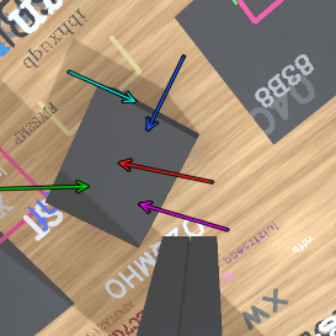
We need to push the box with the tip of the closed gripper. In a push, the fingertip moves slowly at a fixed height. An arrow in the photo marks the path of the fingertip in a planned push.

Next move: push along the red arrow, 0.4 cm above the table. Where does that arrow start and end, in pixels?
From [212, 182] to [120, 162]

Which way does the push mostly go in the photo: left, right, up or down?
left

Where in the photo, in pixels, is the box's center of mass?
[126, 166]

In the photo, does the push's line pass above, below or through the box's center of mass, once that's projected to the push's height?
Through it

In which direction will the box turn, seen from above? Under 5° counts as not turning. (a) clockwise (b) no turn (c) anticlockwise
b
